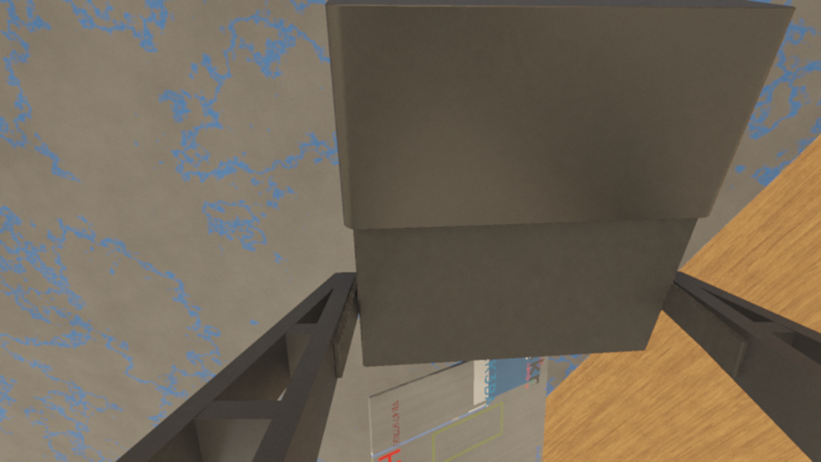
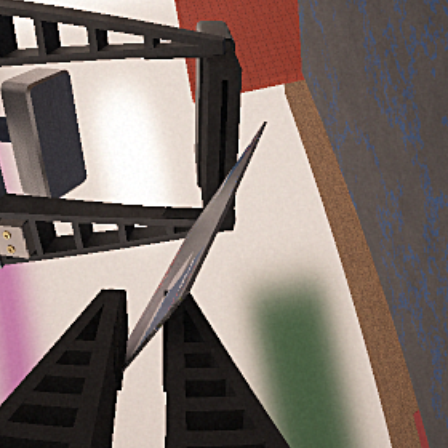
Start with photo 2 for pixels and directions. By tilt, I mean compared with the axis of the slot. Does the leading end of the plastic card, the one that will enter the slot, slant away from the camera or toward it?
away
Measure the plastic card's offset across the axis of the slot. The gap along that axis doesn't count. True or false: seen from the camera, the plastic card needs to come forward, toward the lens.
True
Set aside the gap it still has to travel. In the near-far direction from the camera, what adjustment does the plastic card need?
Move it nearer the camera.
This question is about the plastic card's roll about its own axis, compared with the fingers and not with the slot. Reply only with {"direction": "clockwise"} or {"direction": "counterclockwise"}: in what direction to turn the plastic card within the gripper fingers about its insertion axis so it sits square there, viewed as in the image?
{"direction": "counterclockwise"}
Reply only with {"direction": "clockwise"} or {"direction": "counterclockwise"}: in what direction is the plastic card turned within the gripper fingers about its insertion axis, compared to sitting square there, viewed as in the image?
{"direction": "clockwise"}
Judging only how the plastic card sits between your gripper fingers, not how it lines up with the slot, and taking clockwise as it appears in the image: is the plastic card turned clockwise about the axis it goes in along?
Yes
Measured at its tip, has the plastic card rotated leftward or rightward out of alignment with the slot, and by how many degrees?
Rightward, 18°
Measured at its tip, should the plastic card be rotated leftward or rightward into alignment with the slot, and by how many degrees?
Leftward, 18°
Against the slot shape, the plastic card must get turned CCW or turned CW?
CCW
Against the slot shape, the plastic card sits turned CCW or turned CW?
CW
